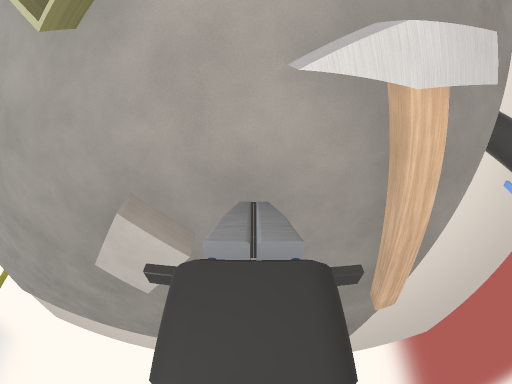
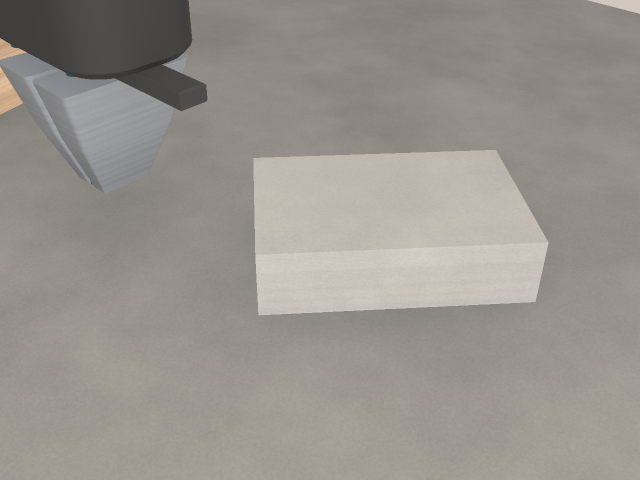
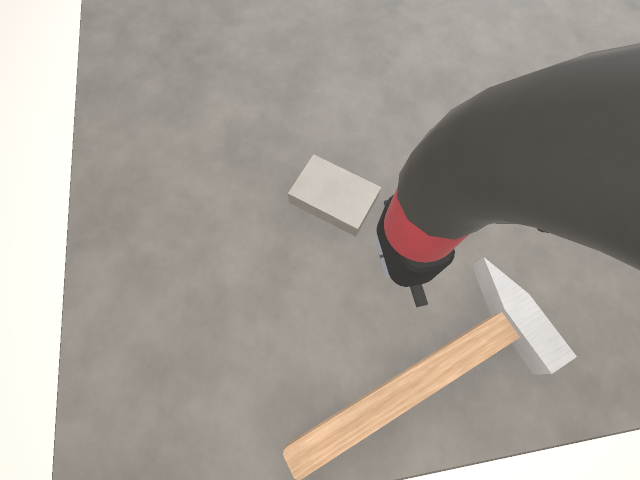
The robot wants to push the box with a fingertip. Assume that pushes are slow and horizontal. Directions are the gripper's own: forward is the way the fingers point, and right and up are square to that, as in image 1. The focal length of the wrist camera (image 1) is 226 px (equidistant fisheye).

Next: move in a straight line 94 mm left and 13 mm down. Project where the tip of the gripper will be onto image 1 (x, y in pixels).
[126, 223]

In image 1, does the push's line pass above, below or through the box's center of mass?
Above it

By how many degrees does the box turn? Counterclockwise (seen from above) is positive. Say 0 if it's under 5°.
27
